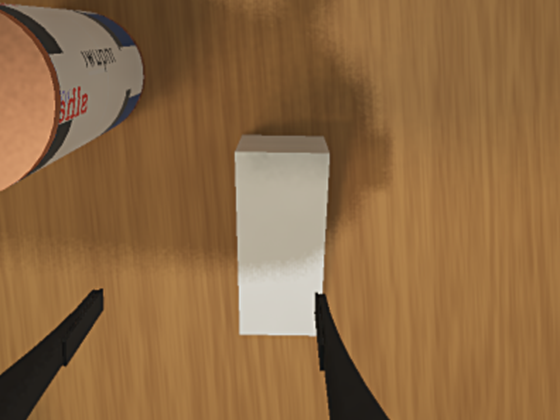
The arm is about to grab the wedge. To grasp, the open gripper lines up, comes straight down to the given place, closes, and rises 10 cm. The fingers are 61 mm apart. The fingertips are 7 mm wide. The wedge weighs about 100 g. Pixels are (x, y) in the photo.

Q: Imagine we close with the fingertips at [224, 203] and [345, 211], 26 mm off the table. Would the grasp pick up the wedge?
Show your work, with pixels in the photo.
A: Way in: clear.
The fingers overlap it by 8 mm from their tips.
Width at the pads: 43 mm
Once gripped, the pads press on it head-on.
Weight: about 100 g
Center of mass: [281, 215], 8 mm horizontally from the middle of where it's gripped
The pads can hold that.
Answer: Yes
